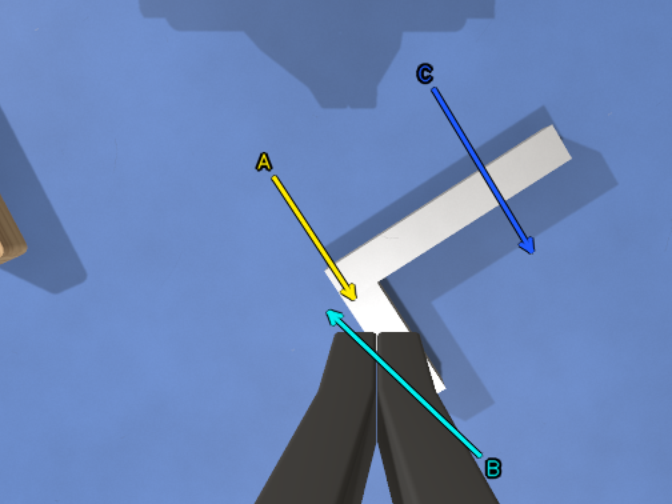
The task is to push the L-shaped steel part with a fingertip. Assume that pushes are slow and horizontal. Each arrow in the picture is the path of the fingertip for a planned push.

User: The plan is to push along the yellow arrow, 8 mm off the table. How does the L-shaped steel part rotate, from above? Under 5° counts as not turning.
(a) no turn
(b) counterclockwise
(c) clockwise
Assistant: b
